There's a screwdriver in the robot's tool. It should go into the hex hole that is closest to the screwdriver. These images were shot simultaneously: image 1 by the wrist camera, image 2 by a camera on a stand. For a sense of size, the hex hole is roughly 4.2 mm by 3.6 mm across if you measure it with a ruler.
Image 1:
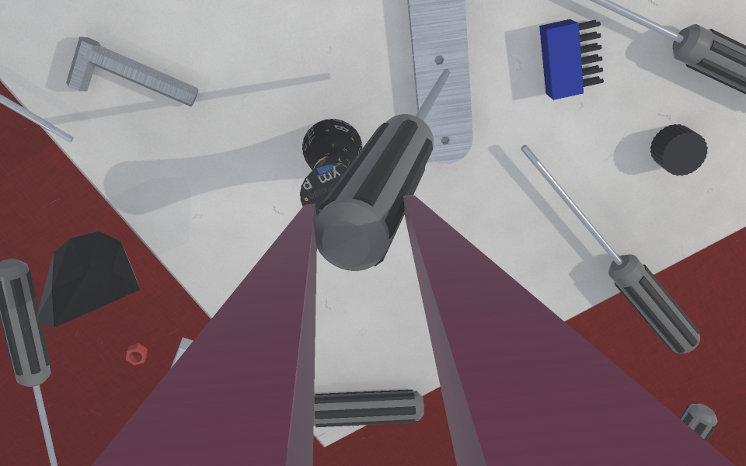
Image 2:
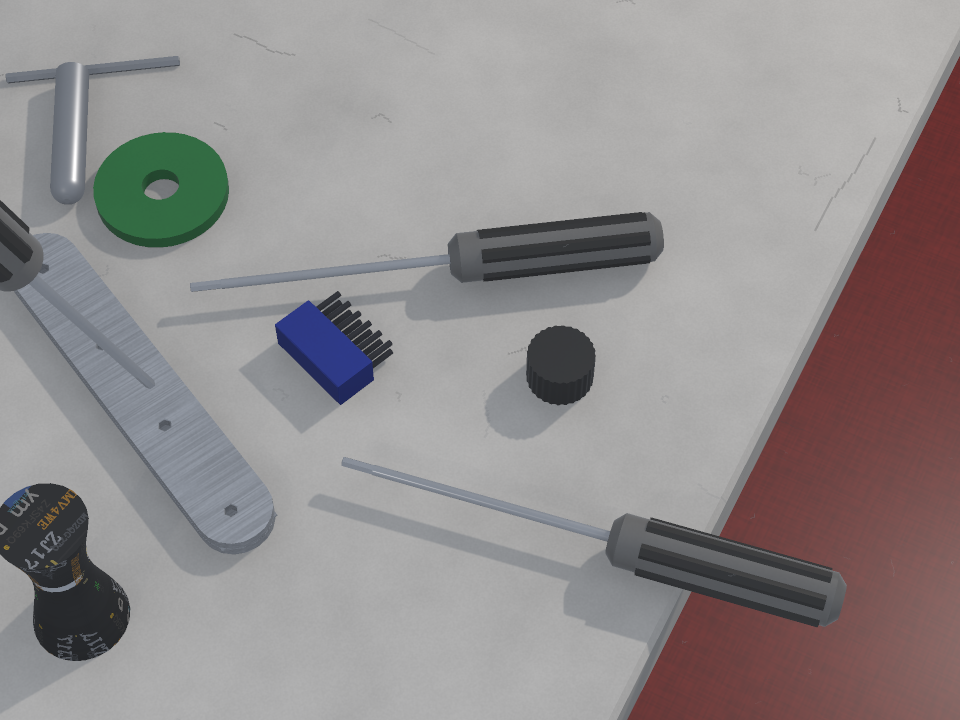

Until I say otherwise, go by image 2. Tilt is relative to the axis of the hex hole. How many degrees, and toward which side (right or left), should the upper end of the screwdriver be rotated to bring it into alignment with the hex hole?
16° to the right

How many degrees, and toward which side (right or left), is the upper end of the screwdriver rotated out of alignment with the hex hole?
16° to the left

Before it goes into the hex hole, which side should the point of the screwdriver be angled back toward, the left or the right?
It should be angled back toward the left.

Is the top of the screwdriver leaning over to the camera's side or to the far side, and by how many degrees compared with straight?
To the camera's side, 5 degrees.
